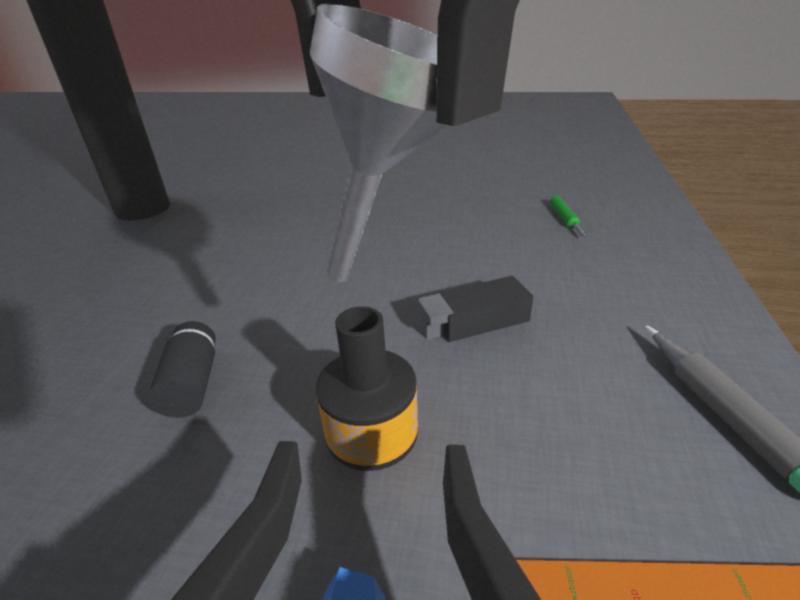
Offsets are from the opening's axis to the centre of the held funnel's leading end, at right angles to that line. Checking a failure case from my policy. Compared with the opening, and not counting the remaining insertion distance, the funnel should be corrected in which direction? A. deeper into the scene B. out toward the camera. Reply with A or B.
A
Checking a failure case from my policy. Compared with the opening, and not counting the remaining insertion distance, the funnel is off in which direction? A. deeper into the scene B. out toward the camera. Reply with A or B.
B
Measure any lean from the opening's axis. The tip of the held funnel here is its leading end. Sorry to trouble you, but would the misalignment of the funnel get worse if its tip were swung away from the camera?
Yes
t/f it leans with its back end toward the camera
true
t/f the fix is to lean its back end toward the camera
false
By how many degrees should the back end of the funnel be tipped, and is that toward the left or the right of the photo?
19°, toward the left.
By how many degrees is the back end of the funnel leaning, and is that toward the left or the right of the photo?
19°, toward the right.
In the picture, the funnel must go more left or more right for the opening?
More right
